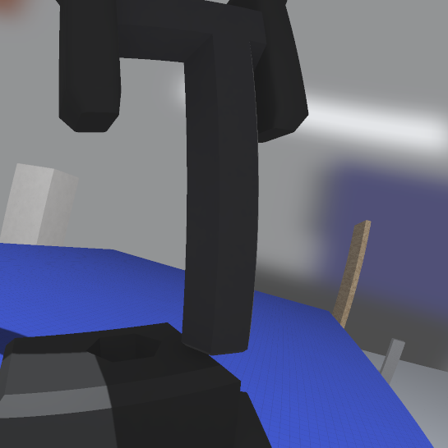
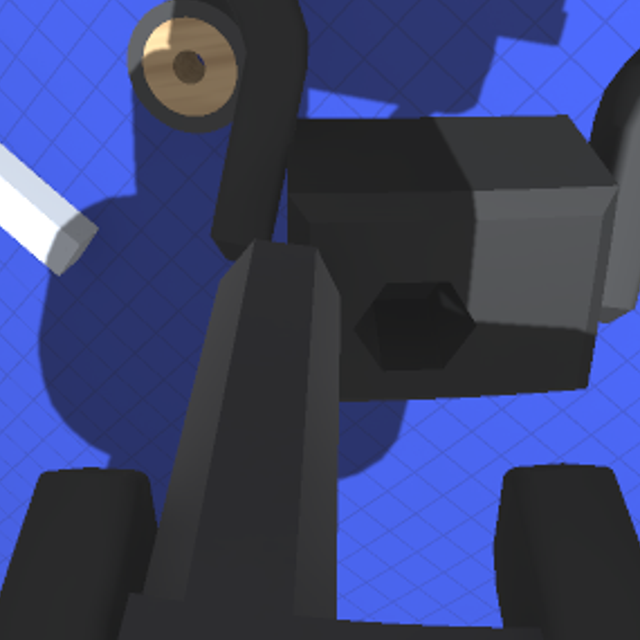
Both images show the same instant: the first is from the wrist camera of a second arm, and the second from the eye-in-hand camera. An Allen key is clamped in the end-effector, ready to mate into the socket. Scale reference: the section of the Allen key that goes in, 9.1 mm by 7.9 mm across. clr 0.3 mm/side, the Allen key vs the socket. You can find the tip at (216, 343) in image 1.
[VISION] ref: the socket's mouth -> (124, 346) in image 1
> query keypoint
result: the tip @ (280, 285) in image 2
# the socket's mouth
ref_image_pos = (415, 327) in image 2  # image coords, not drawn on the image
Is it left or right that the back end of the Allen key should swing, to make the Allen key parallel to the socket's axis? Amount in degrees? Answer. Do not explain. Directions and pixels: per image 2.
right, 3 deg
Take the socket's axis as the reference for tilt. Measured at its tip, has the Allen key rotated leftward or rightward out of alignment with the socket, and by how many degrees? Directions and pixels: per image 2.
Rightward, 3°
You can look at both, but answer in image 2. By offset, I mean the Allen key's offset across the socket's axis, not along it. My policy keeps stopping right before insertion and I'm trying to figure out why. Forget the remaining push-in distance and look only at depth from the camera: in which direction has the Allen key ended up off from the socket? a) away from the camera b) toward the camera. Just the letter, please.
b
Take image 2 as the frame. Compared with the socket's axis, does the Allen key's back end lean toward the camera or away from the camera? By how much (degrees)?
toward, 2 deg
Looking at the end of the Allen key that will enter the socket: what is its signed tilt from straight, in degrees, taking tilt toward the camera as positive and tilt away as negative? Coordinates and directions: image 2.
-2°
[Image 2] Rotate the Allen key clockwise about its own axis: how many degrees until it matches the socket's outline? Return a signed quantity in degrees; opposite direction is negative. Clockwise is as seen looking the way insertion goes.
-7
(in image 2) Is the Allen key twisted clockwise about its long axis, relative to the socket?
yes
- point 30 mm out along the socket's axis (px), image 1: (112, 102)
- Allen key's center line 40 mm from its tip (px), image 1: (215, 19)
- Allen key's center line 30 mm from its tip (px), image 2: (242, 578)
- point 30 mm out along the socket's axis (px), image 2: (476, 630)
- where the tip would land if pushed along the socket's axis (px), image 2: (280, 283)
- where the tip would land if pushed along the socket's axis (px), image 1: (216, 345)
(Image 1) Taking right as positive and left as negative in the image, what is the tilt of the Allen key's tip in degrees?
-3°
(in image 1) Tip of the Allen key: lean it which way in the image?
Right
